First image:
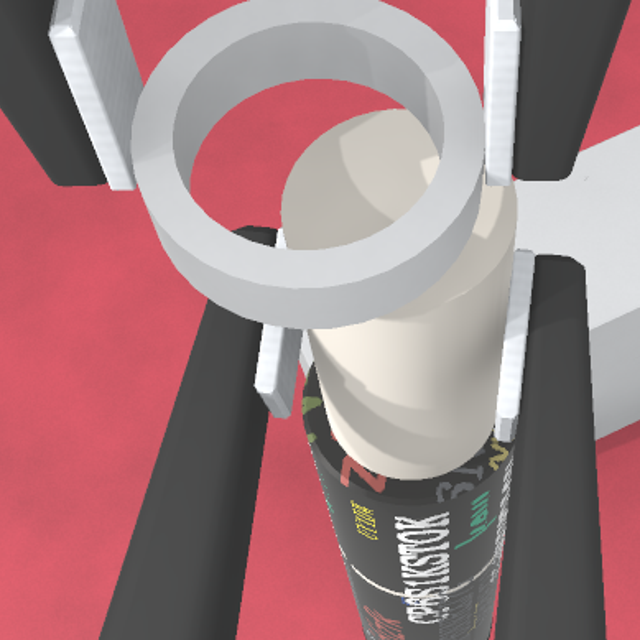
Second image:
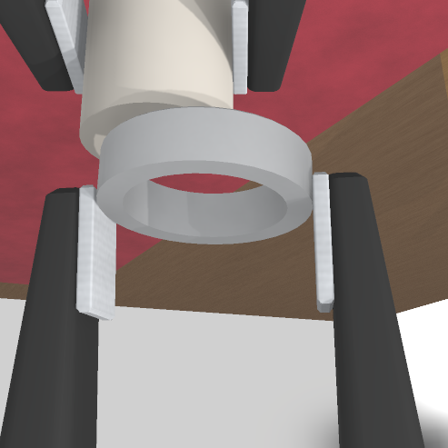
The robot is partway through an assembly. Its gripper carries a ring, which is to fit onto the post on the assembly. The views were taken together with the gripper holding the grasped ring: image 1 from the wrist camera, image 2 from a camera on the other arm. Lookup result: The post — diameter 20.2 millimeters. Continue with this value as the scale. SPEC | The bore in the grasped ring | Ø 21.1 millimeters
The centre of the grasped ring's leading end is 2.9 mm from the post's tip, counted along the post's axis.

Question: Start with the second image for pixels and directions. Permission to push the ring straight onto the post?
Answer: No. Shift the ring 7 mm left and 1 mm away from the camera. Then slide it straight on.
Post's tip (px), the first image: (399, 206)
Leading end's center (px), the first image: (316, 183)
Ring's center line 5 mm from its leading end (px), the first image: (311, 146)
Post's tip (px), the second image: (157, 142)
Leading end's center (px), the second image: (207, 161)
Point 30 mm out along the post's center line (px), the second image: (148, 367)
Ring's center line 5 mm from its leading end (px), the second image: (206, 196)
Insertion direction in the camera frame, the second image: [-0.01, -0.96, 0.28]
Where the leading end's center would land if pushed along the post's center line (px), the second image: (207, 141)
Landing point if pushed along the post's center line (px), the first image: (320, 203)

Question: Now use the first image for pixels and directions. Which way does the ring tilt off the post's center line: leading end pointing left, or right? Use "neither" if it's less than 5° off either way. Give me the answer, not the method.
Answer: neither

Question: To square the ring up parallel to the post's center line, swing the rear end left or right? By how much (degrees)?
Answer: 1° left
